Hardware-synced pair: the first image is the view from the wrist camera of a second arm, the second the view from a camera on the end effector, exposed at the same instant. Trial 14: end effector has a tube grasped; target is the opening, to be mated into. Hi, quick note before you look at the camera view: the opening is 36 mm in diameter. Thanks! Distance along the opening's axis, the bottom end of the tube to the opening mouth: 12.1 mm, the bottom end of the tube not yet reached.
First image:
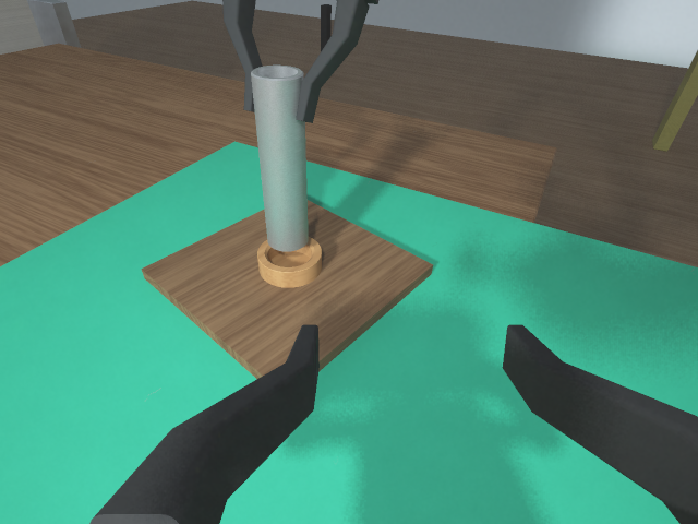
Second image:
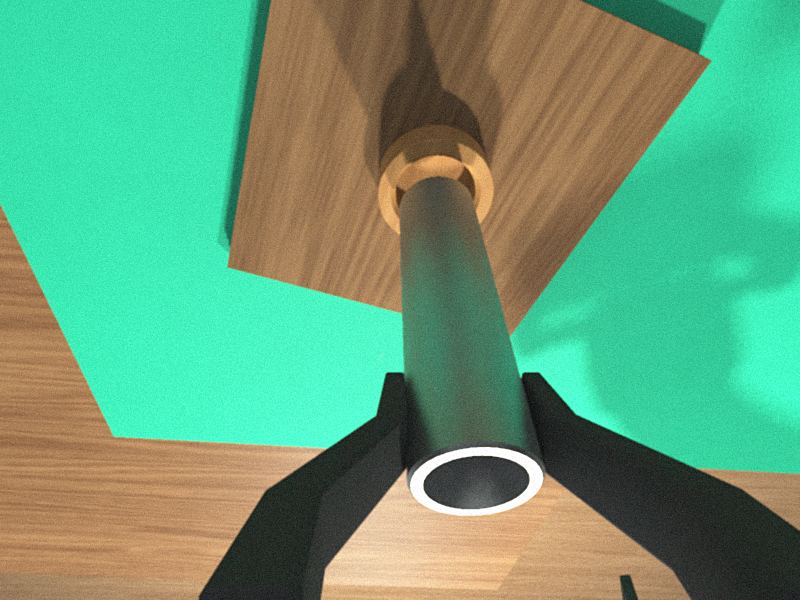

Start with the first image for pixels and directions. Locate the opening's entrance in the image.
x=289, y=251

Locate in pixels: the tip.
x=288, y=239

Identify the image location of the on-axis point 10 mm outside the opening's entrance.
x=289, y=241

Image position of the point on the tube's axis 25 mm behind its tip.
x=286, y=212

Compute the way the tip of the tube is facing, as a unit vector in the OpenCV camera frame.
[-0.04, 0.78, 0.62]

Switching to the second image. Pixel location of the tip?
x=436, y=210

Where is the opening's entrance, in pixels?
x=435, y=196

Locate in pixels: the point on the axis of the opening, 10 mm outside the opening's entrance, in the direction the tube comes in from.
x=437, y=207

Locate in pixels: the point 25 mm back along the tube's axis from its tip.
x=441, y=243

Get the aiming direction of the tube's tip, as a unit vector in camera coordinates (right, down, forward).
[0.00, -0.65, 0.76]

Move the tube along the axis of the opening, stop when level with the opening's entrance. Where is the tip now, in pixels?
x=434, y=196

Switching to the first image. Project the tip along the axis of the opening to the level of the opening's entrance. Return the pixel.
x=288, y=251

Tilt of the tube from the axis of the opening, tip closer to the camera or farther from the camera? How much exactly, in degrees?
0.3 deg closer

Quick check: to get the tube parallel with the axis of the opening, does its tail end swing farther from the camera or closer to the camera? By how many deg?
0.3 deg closer

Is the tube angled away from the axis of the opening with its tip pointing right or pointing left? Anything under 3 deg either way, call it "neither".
neither

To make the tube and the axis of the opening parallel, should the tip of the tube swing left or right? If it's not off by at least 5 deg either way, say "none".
none

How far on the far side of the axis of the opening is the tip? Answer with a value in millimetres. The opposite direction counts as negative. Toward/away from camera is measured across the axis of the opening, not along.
0

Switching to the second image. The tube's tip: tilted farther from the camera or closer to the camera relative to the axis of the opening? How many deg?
0.4 deg farther
